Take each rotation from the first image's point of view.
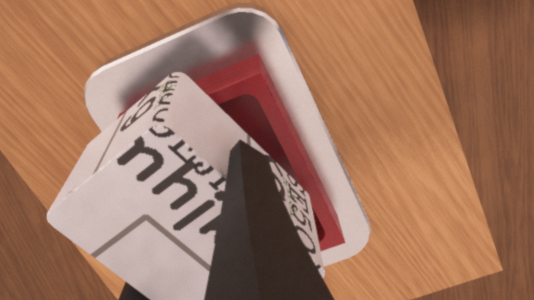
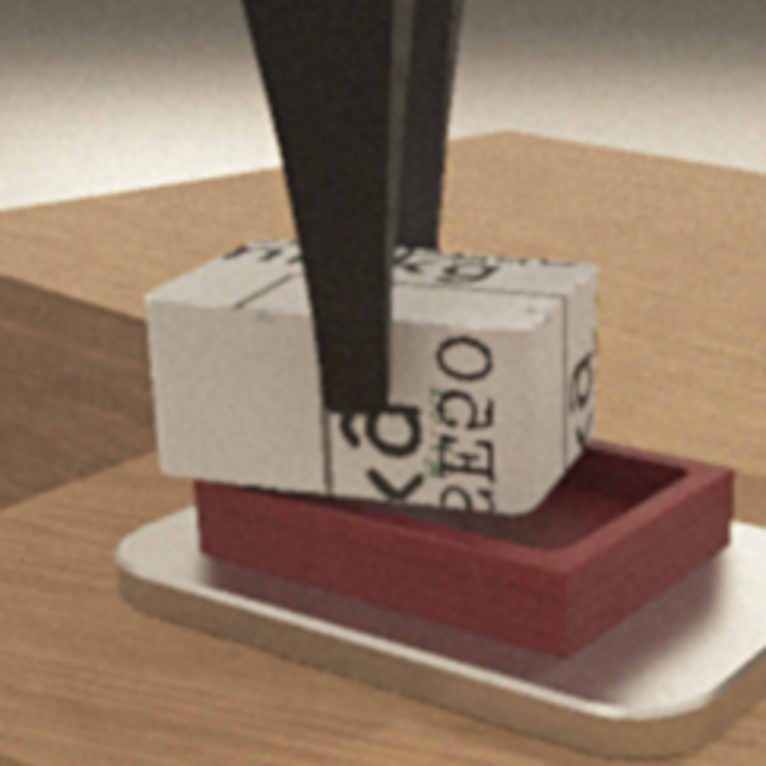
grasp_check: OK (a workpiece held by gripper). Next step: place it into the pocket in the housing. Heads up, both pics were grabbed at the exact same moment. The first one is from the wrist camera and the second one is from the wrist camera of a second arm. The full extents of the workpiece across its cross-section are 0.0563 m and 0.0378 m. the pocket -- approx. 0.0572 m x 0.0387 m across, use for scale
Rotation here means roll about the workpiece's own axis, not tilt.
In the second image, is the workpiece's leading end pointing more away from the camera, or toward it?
Away
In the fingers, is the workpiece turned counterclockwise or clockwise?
Clockwise
